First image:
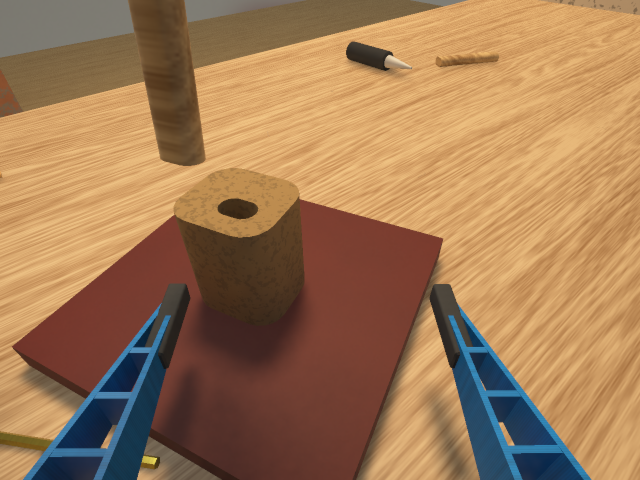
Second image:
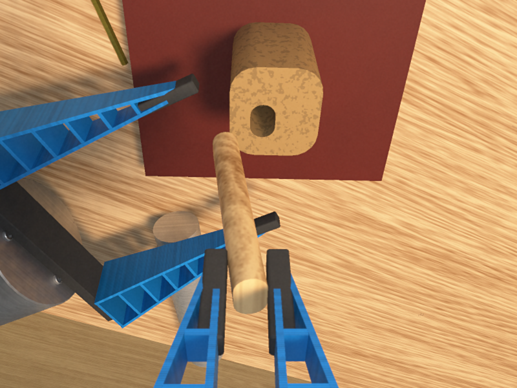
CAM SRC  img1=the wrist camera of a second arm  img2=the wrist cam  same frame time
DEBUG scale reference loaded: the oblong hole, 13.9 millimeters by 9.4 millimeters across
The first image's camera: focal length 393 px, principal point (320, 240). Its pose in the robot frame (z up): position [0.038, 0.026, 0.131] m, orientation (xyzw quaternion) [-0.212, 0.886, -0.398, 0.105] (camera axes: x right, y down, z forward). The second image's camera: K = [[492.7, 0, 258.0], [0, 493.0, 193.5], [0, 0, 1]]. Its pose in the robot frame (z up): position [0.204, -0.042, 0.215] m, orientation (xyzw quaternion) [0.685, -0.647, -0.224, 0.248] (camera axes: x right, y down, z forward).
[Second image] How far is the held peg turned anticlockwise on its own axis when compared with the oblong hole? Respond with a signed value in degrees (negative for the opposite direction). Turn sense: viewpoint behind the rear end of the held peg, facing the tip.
+1.1

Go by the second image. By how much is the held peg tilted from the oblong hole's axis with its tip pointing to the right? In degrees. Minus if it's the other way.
-7.5

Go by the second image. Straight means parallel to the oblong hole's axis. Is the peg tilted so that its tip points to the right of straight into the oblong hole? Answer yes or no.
no

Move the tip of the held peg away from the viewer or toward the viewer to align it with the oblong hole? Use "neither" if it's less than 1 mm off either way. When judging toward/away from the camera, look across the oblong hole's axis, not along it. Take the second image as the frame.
Away

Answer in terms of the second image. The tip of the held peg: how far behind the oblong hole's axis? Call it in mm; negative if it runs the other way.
-3.9

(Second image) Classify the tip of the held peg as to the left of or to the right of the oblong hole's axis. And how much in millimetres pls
Left, 13.0 mm

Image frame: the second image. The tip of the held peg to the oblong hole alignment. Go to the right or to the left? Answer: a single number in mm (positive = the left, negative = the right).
-13.0

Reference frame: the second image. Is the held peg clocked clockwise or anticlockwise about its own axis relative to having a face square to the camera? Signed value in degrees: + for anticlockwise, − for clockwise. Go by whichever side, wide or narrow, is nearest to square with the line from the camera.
-6.7
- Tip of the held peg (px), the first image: (183, 157)
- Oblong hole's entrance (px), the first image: (237, 208)
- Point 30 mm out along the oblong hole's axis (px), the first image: (220, 120)
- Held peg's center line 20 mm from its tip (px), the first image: (169, 77)
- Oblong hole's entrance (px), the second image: (262, 121)
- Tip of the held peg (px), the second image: (225, 148)
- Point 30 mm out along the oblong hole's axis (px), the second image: (264, 168)
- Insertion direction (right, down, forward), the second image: [-0.02, -0.63, 0.78]
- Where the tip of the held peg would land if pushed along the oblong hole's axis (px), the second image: (227, 111)
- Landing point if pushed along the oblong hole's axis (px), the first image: (202, 228)
